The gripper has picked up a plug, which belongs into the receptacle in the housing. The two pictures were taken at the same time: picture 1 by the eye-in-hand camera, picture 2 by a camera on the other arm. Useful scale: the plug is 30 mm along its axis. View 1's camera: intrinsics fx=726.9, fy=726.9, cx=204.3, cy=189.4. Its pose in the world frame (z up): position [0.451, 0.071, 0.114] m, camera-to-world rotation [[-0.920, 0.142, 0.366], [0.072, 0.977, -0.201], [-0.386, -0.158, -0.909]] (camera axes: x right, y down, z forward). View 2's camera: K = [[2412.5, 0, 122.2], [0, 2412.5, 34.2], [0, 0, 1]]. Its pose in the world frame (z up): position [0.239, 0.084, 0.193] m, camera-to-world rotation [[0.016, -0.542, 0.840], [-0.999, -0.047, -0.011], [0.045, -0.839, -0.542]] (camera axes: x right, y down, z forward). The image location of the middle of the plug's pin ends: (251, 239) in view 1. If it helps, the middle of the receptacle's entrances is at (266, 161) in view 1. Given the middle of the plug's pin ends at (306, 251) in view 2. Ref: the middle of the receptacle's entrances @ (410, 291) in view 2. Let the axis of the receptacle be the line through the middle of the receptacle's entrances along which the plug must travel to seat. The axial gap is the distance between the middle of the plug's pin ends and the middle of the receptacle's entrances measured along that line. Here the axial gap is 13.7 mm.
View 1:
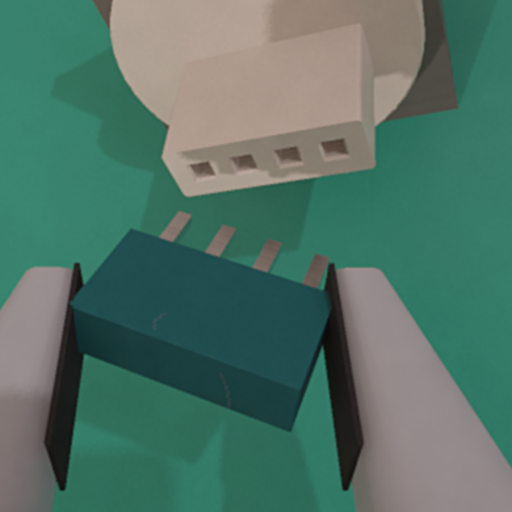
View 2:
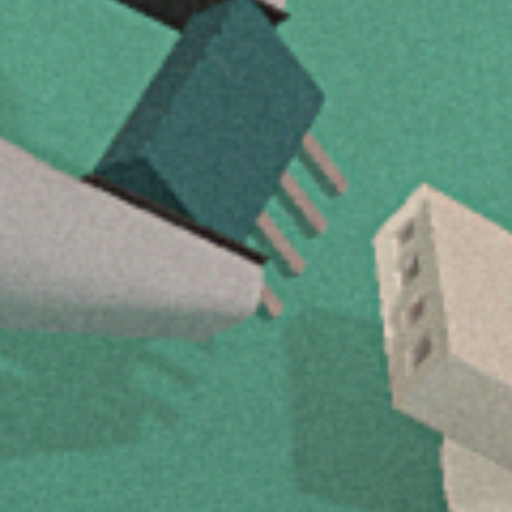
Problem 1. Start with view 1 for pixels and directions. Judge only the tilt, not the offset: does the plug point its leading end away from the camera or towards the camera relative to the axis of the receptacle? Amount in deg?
Away, 15 deg

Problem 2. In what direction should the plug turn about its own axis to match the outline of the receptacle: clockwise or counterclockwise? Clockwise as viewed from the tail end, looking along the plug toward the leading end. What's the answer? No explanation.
Counterclockwise

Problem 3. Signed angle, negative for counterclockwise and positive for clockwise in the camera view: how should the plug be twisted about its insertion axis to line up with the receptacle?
-22°

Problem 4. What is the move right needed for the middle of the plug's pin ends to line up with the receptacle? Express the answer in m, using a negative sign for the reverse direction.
0.0009

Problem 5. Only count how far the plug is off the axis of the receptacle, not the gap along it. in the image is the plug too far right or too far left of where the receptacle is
too far left

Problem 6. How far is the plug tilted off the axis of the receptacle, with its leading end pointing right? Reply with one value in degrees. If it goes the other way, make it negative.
15

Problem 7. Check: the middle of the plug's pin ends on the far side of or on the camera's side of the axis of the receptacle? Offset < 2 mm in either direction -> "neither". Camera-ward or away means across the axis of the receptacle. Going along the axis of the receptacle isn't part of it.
Far side

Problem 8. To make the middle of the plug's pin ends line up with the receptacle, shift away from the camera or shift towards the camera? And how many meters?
Towards, 0.0045 m
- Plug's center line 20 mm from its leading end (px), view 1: (206, 317)
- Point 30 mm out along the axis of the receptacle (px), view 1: (248, 309)
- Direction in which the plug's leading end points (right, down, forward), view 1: [0.37, -0.51, 0.77]
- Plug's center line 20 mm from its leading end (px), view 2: (218, 138)
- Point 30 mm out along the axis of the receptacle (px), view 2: (222, 186)
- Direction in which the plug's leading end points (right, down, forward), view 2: [0.59, 0.75, 0.31]
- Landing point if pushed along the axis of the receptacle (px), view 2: (390, 297)
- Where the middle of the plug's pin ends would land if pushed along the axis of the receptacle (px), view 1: (258, 178)
